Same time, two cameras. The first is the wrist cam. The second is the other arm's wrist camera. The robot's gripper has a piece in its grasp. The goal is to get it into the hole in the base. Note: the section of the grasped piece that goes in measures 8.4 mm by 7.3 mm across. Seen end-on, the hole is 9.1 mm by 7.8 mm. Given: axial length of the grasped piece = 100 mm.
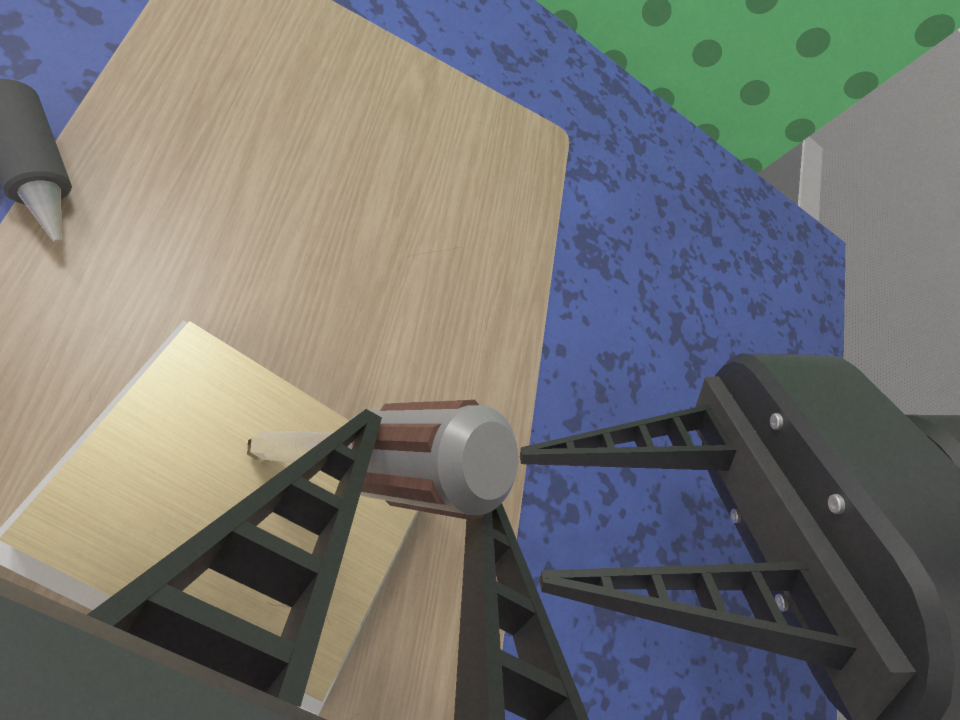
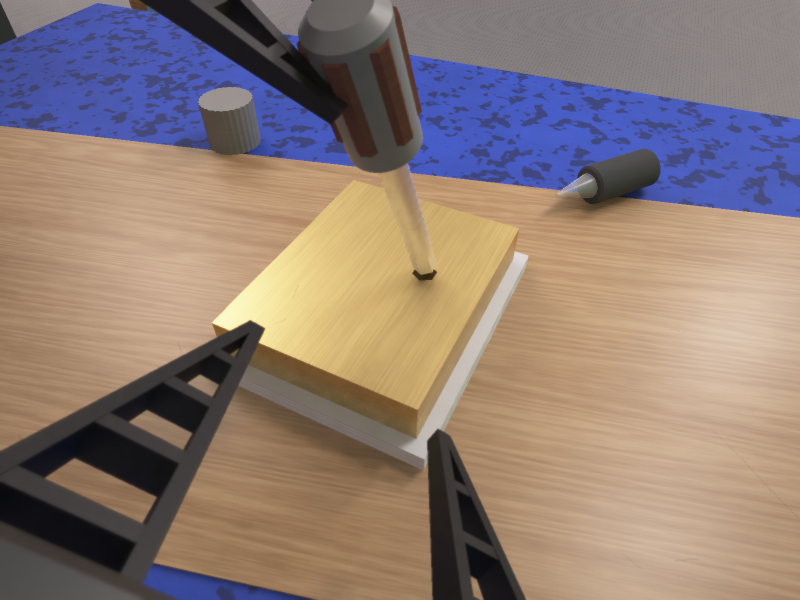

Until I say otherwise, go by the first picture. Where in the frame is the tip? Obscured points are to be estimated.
[262, 445]
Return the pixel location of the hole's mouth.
[261, 447]
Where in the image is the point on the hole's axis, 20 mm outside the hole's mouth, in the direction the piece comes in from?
[271, 432]
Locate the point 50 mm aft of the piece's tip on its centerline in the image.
[347, 450]
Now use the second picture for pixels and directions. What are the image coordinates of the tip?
[425, 265]
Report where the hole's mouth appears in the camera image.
[424, 272]
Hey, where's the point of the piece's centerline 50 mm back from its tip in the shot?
[394, 173]
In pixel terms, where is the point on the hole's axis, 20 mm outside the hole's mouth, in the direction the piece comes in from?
[426, 228]
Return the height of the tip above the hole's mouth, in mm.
3.4 mm
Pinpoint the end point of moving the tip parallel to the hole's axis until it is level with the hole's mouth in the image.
[424, 272]
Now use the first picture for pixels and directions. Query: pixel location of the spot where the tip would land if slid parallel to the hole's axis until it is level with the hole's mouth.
[260, 447]
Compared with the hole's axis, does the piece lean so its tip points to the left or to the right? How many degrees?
Left, 17 degrees
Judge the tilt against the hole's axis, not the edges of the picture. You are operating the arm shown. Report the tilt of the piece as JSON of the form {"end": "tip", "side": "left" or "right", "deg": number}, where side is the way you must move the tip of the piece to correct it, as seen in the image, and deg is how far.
{"end": "tip", "side": "right", "deg": 17}
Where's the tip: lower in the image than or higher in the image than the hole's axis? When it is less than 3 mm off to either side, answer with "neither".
neither
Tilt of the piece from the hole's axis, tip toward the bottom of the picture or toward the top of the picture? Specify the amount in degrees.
Up, 12 degrees
